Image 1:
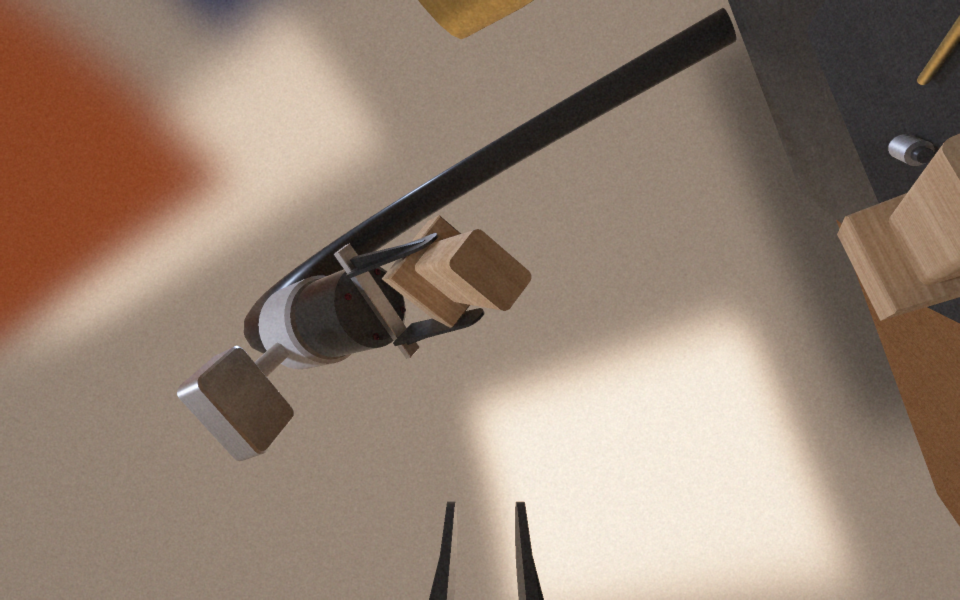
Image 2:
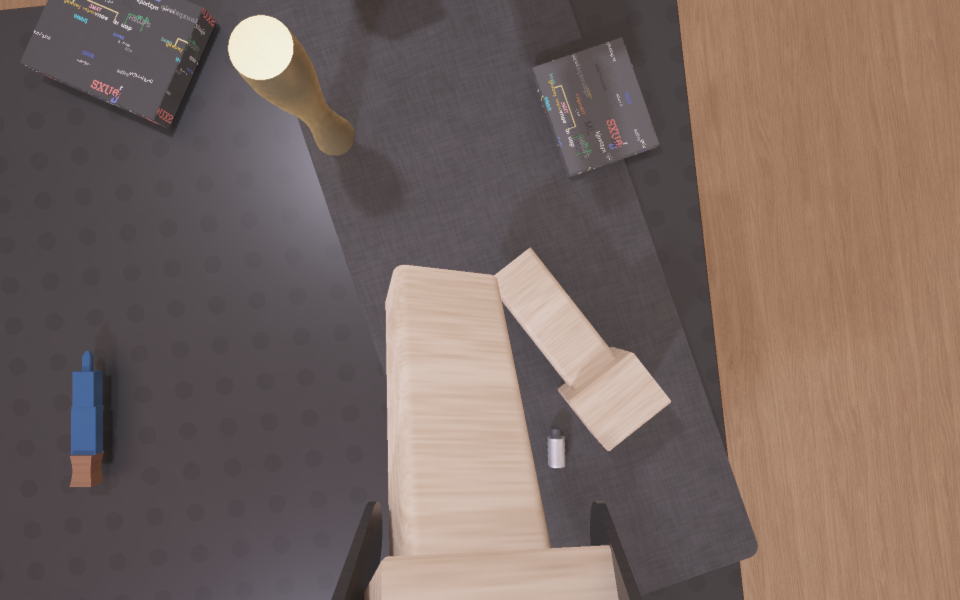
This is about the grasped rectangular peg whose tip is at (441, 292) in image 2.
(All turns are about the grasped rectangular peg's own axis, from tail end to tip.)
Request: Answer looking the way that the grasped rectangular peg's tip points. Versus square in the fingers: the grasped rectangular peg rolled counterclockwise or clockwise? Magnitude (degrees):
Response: 18° clockwise

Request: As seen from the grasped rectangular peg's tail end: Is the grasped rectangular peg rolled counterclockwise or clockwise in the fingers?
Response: Clockwise

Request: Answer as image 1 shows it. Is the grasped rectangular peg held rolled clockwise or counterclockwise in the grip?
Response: Counterclockwise

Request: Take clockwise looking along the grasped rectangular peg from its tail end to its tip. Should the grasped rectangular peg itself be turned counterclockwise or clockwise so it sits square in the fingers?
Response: Counterclockwise
